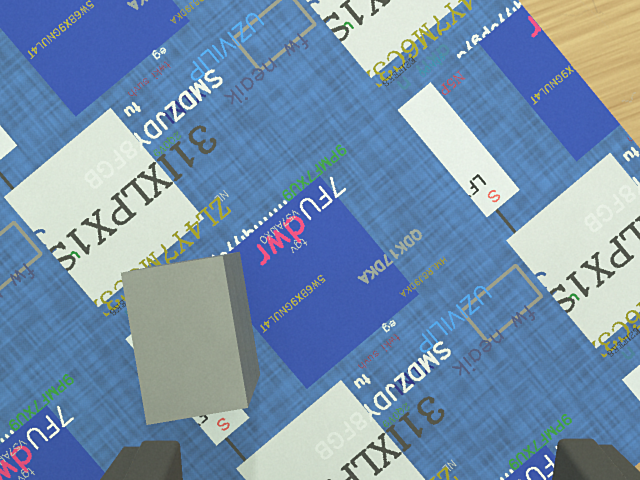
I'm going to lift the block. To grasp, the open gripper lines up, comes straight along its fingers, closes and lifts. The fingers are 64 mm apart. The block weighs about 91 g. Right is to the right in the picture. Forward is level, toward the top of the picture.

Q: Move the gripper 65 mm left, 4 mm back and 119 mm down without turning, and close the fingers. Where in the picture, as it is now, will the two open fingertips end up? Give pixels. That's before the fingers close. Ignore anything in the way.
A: (95, 345) and (254, 345)

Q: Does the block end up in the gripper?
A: Yes.

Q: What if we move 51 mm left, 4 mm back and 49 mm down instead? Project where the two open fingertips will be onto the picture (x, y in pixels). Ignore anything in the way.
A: (36, 400) and (276, 400)
